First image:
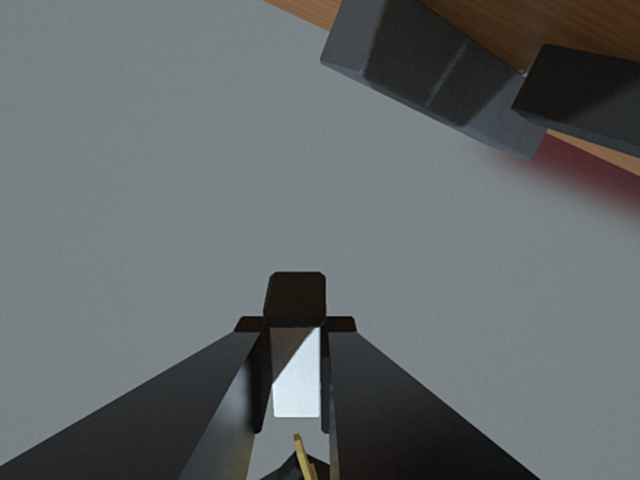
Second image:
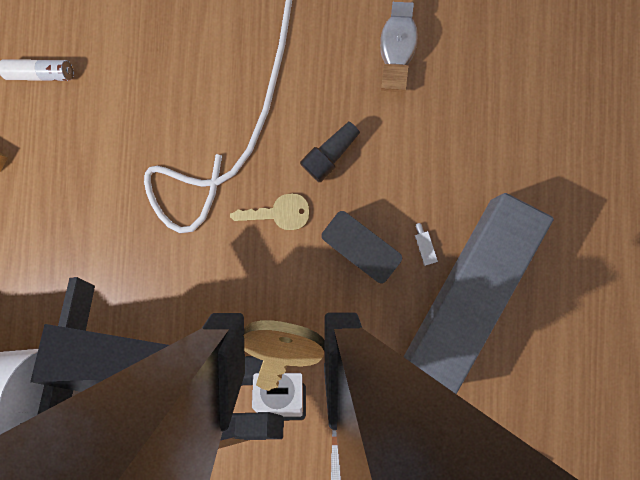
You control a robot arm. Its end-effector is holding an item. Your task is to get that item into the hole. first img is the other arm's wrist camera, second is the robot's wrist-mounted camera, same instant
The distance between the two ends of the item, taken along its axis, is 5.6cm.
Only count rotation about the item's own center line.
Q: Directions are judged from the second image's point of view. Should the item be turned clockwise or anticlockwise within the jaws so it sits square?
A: anticlockwise

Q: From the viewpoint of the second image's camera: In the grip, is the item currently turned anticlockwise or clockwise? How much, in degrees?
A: clockwise, 9 degrees

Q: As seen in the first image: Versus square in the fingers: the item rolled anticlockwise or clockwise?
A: anticlockwise
